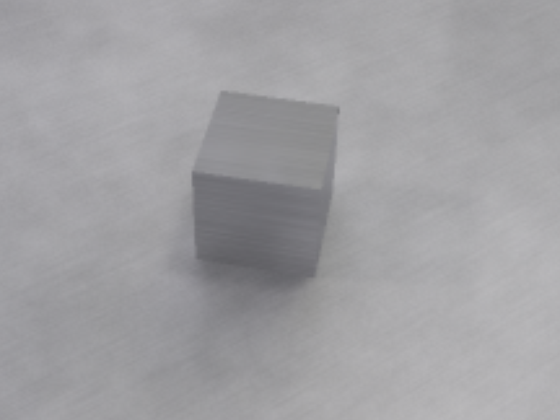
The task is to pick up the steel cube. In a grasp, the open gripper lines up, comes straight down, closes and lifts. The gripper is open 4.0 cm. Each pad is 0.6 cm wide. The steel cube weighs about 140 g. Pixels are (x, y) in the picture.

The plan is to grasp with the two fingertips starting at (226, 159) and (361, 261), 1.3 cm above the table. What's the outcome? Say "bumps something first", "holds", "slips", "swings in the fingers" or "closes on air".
bumps something first
